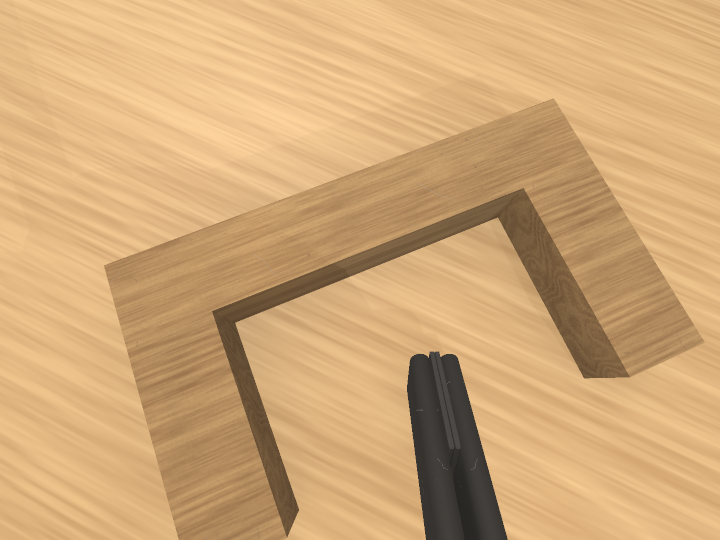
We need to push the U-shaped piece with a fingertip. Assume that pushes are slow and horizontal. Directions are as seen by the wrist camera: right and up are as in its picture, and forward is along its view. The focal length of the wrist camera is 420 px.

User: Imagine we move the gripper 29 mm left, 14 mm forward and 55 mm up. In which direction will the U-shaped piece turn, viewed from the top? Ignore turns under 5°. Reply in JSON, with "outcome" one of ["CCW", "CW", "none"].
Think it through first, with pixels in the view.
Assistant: The push goes from (431, 371) to (340, 199).
In the view, it goes mostly up.
The center of mass is at (381, 278).
The push's line passes through the center of mass.
Pushing up, through the center of mass, slides it with almost no turn.
Answer: {"outcome": "none"}
